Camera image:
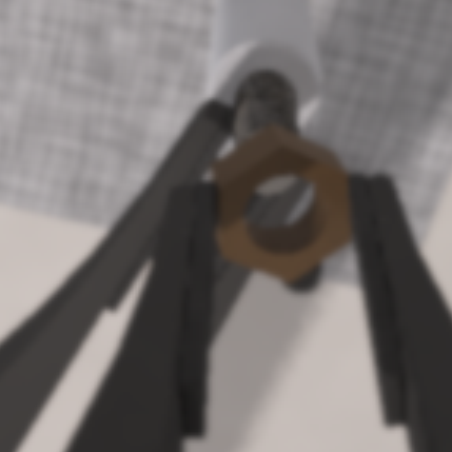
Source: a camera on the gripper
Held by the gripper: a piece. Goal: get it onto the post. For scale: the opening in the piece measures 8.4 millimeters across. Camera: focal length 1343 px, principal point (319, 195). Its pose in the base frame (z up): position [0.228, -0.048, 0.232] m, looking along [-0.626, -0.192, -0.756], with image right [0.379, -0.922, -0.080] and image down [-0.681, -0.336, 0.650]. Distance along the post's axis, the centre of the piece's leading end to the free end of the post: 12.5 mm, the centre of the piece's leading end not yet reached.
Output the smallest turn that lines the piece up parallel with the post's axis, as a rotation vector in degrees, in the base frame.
[-8, -4, 3]
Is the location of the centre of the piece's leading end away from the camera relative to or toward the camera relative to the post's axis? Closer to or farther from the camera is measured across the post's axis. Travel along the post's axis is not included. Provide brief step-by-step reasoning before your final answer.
Leading end at (273, 190), post at (267, 163)
Gap along the axis ≈ 12.5 mm
Pushed straight on, it lands at (271, 146)
Its miss has a component of 16.9 px toward the camera
Scale that way ≈ 8.37 px/mm
Offset = 16.9 / 8.37 = 2.0 mm
=> Toward
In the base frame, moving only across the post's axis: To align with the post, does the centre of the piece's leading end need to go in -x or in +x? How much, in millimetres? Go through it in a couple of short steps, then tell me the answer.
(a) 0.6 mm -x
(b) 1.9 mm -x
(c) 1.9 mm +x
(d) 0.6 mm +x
Move right ≈ -0.5 mm, along [0.38, -0.91, -0.13]
Move away from the camera ≈ 2.0 mm, along [-0.87, -0.40, 0.30]
x: -0.5 × 0.38 + 2.0 × -0.87 = -1.9 mm
=> b
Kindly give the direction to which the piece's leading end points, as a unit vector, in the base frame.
[-0.39, 0.15, -0.91]
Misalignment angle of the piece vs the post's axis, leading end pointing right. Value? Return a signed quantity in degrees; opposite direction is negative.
-9
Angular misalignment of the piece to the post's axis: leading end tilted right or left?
Left
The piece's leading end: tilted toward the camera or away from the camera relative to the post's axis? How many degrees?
0 degrees
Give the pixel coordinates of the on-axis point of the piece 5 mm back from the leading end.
(282, 208)
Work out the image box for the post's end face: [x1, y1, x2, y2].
[233, 131, 302, 194]
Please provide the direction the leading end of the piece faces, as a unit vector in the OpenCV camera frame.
[-0.21, -0.38, 0.90]
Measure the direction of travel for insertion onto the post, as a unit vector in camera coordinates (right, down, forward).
[-0.05, -0.39, 0.92]
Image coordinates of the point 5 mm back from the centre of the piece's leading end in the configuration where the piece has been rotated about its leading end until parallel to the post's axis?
(274, 209)
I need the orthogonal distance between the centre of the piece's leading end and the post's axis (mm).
2.1 mm
